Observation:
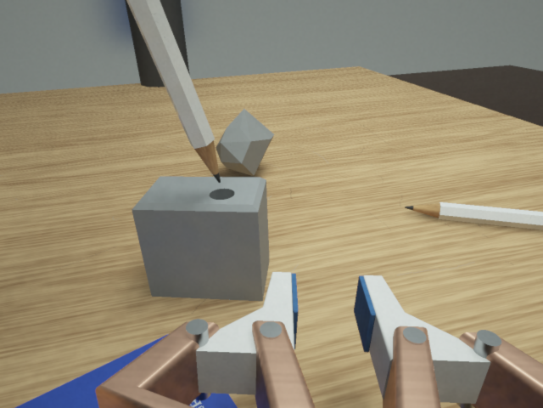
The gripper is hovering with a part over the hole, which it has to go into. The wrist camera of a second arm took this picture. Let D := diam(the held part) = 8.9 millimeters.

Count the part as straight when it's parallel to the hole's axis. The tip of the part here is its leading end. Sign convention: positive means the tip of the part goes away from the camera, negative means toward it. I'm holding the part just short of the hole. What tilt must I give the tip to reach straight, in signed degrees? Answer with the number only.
-6
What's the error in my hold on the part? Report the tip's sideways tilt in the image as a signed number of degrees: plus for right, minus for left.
15°
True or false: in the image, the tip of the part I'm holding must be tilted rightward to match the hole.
False
